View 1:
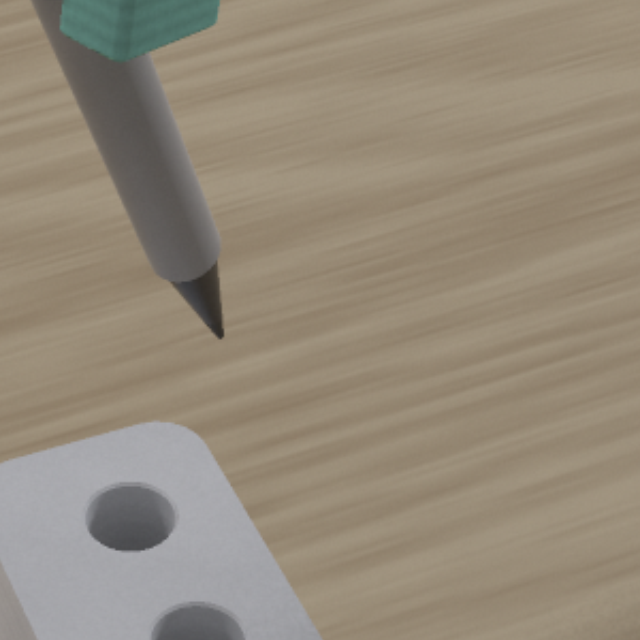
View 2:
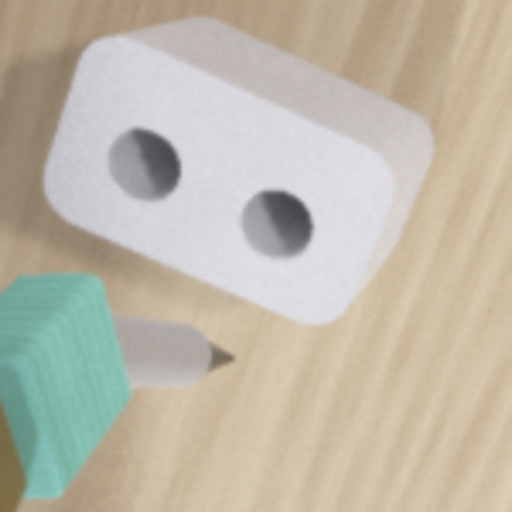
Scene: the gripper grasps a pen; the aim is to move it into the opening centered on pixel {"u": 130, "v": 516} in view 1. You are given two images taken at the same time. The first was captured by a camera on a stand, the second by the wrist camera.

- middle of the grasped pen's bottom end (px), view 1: [220, 335]
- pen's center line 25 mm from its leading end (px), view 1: [179, 238]
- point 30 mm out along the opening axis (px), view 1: [131, 366]
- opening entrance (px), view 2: [276, 224]
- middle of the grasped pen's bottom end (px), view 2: [232, 358]
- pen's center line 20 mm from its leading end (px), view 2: [185, 355]
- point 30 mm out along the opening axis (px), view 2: [219, 271]
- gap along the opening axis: 25.4 mm
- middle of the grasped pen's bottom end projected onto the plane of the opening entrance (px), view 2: [277, 311]
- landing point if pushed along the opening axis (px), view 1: [213, 461]

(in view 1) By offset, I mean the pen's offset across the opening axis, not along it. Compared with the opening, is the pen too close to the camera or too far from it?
Too far

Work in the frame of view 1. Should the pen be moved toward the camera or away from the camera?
toward the camera

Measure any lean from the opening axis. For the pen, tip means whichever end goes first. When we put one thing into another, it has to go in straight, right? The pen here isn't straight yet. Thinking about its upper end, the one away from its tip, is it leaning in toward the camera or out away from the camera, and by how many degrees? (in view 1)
In toward the camera, 17.7 degrees.

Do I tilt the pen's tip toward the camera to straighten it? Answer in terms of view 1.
Yes.

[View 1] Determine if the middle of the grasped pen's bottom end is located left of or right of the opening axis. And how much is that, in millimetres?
12.6 mm right

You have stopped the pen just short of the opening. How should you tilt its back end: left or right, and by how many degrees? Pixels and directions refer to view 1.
Right, 14.6°

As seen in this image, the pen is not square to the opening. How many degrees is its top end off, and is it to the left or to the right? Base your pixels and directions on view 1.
14.6 degrees, to the left
